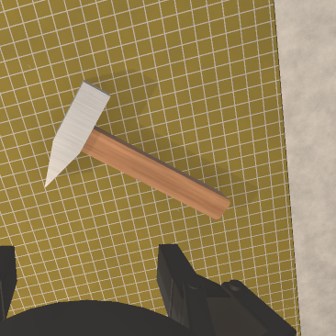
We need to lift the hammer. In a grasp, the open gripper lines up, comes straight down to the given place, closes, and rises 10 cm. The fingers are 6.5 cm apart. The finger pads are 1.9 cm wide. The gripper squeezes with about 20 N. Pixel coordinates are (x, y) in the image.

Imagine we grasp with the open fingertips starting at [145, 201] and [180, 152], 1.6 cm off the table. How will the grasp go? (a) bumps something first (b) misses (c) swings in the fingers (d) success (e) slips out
c
